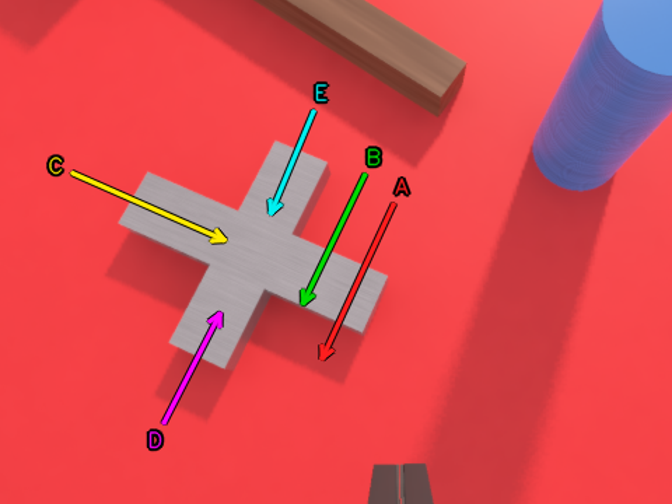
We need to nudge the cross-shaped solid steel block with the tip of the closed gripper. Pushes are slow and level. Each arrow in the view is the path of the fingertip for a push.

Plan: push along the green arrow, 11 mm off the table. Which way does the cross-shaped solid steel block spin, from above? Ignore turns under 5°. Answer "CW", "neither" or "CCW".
CW
